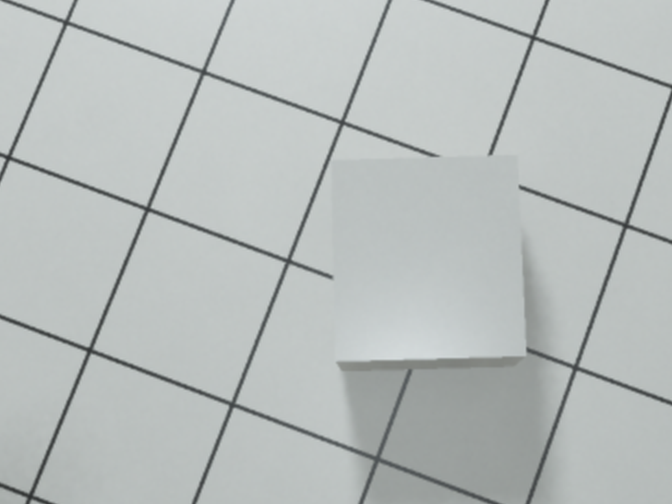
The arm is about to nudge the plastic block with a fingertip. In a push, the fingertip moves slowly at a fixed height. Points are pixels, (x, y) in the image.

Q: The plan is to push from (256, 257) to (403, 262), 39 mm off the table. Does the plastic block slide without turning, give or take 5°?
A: Yes
